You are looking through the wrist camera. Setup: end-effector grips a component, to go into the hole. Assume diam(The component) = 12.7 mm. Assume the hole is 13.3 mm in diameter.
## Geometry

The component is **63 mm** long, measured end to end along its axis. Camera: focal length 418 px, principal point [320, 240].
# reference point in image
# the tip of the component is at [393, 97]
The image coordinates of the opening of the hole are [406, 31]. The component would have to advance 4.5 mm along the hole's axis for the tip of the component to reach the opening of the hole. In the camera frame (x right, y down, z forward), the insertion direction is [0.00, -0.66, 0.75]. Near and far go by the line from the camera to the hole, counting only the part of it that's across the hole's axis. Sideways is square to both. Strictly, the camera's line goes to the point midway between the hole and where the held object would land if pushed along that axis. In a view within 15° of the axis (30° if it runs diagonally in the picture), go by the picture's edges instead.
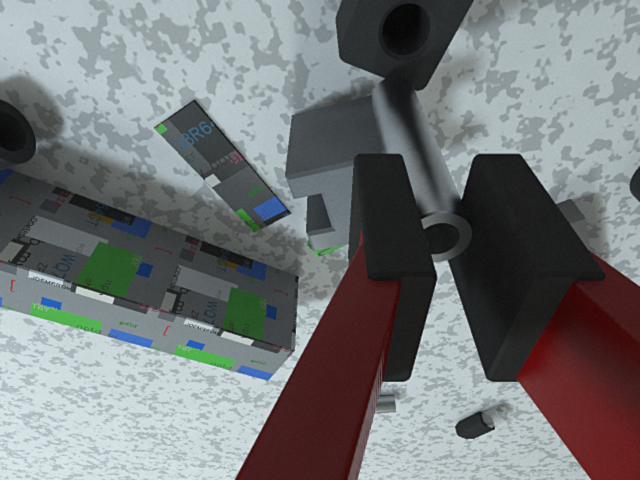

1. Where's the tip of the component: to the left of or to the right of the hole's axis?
Left
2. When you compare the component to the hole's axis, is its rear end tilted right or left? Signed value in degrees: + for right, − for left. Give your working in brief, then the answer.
Leading end at [393, 97]
50 mm back along its center line: [425, 197]
If it were straight, that would be at [425, 197]
The difference has a component of 0.0 px left
At about 5.05 px/mm, that's 0.0 / 5.05 = 0.0 mm
Its rear end leans asin(0.0 / 50) = 0° that way
Answer: 0
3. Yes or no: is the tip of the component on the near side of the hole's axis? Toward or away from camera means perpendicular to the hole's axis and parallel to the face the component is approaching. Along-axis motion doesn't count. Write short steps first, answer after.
Leading end at [393, 97], hole at [406, 31]
Gap along the axis ≈ 4.5 mm
Pushed straight in, it lands at [391, 91]
Its miss has a component of 46.3 px to the far side
Scale that way ≈ 3.38 px/mm
Offset = 46.3 / 3.38 = 13.7 mm
Answer: No
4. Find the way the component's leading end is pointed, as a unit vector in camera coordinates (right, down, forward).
[0.00, -0.66, 0.75]
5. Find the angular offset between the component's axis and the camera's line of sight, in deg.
25°
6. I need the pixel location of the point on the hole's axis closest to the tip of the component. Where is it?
[409, 36]
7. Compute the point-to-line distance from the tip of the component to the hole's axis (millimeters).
17.1 mm
